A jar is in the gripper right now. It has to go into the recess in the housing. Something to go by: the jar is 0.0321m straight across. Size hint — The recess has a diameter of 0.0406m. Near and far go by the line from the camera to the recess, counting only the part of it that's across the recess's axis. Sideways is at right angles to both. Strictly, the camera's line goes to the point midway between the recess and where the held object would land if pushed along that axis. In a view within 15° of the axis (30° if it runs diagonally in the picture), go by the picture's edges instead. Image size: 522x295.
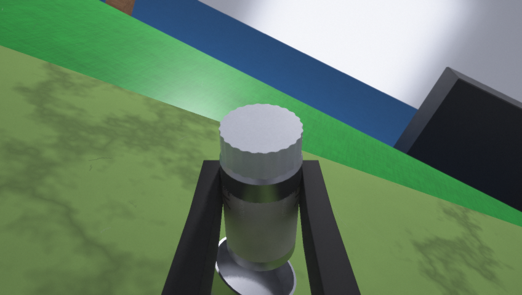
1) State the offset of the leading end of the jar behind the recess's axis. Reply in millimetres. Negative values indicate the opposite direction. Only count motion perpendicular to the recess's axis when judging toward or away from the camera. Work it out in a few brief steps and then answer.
Leading end at (261, 244), recess at (255, 266)
Gap along the axis ≈ 12.1 mm
Pushed straight in, it lands at (251, 261)
Its miss has a component of 1.7 px away from the viewer
Scale that way ≈ 1.4 px/mm
Offset = 1.7 / 1.4 = 1.2 mm
=> 1.2
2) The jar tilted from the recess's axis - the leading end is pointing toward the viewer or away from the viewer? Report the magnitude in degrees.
Away, 19°
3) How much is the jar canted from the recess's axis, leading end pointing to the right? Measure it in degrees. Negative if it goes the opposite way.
17
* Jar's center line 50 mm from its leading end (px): (261, 164)
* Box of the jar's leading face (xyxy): [231, 221, 290, 269]
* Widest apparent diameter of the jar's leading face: 59 px
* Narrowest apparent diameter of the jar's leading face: 48 px
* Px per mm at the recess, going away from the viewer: 1.4
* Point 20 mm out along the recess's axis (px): (272, 236)
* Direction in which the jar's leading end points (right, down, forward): [0.00, 0.78, 0.63]
